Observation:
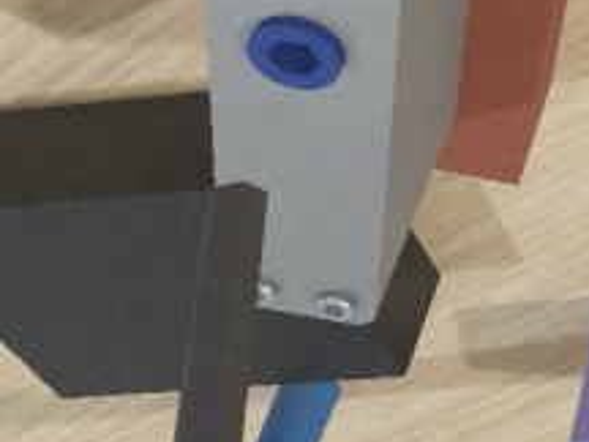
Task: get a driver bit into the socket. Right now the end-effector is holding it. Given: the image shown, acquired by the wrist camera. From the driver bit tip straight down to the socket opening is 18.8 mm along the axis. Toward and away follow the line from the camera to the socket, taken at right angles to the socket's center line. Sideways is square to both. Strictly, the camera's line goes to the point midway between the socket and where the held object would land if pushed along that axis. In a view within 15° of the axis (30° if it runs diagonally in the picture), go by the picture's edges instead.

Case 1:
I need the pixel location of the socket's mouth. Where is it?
[293, 58]
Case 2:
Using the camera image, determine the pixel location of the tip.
[238, 195]
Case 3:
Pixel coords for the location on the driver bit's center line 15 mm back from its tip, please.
[222, 325]
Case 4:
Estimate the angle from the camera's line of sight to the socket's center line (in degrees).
52.5°
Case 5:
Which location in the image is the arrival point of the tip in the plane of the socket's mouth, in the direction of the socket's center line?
[309, 63]
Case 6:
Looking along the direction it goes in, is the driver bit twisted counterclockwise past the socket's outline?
Yes.
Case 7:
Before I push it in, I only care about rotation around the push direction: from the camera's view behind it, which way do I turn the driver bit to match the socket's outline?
Clockwise
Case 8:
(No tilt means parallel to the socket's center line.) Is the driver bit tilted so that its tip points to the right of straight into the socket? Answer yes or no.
no
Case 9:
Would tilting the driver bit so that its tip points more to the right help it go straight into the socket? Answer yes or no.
yes
